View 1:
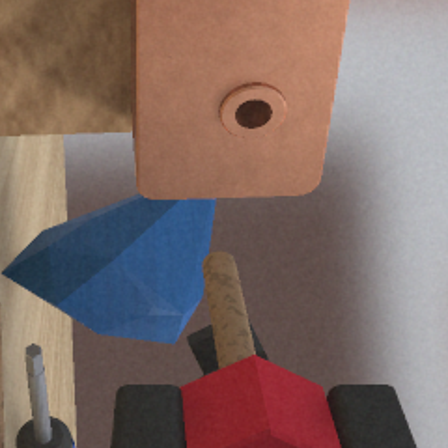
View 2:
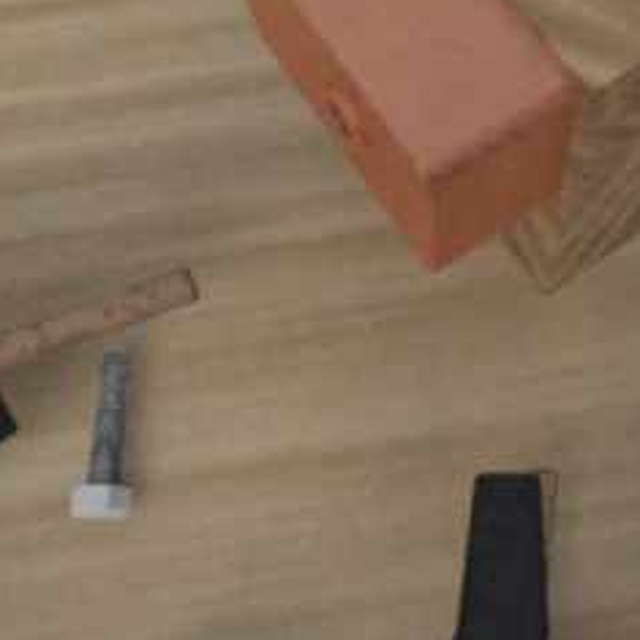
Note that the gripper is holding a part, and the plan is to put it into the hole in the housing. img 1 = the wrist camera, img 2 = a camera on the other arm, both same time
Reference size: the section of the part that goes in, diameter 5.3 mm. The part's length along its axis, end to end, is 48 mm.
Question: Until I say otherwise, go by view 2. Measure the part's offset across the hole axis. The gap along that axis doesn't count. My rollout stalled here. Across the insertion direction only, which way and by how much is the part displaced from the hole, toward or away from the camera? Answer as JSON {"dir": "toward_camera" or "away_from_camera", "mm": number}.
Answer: {"dir": "away_from_camera", "mm": 5.5}

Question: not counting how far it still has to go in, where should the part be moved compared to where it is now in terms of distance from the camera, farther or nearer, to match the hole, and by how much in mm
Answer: nearer, 5.5 mm

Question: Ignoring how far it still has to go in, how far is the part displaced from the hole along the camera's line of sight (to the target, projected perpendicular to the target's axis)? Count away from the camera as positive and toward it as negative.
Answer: +5.5 mm

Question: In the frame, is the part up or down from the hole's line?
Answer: It's down from the line in the frame.

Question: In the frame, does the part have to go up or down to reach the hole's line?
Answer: It has to go up in the frame.

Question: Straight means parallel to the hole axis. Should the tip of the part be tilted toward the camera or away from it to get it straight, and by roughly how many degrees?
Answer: Away from the camera, 7°

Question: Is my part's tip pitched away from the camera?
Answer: No.

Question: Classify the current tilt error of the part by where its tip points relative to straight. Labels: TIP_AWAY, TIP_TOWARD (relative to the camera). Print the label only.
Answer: TIP_TOWARD

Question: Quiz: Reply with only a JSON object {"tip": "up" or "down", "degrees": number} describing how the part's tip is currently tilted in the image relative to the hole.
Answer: {"tip": "down", "degrees": 11}

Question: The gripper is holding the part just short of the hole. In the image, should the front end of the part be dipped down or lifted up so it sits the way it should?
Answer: up

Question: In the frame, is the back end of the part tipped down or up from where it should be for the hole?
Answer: up
